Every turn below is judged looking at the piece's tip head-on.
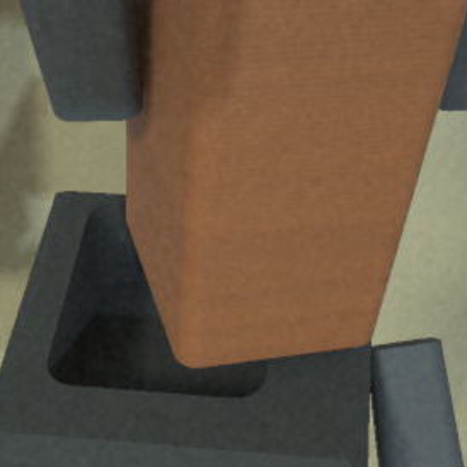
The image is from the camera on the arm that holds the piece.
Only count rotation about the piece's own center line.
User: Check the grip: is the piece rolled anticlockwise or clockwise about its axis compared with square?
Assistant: Clockwise
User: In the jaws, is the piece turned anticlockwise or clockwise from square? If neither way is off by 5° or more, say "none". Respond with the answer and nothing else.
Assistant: Clockwise
